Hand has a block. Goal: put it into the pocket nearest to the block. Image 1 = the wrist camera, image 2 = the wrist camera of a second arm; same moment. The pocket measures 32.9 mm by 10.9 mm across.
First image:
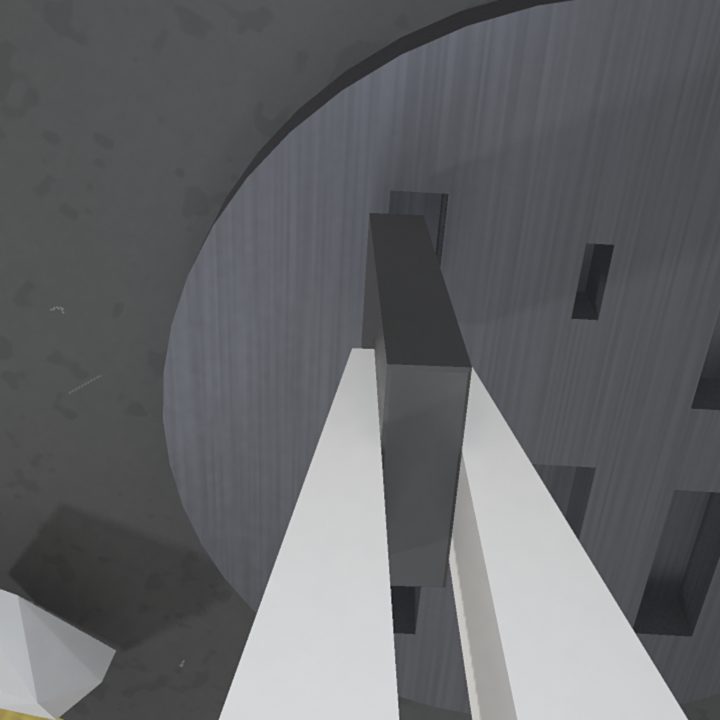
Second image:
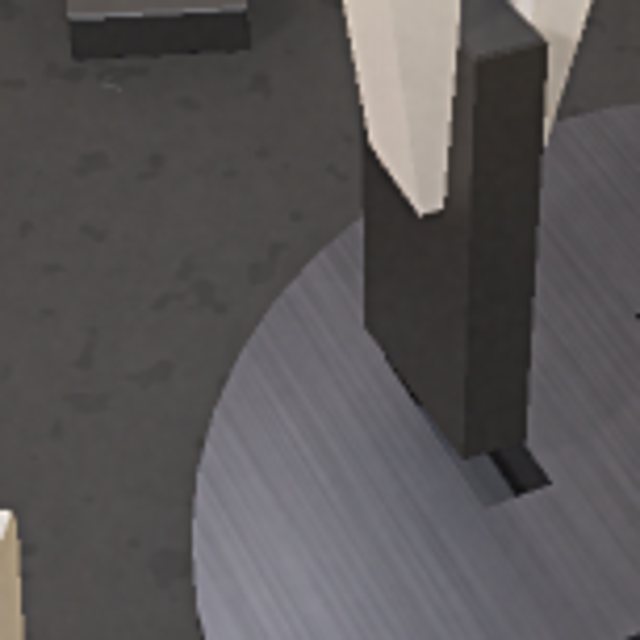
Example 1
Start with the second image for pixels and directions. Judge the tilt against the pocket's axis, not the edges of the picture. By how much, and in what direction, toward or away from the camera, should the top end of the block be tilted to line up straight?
5.6° toward the camera
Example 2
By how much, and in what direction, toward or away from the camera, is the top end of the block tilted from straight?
5.6° away from the camera
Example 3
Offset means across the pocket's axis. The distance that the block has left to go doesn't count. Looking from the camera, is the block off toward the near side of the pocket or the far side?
Near side
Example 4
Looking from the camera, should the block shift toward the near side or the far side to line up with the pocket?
Far side
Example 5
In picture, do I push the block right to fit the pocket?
Yes
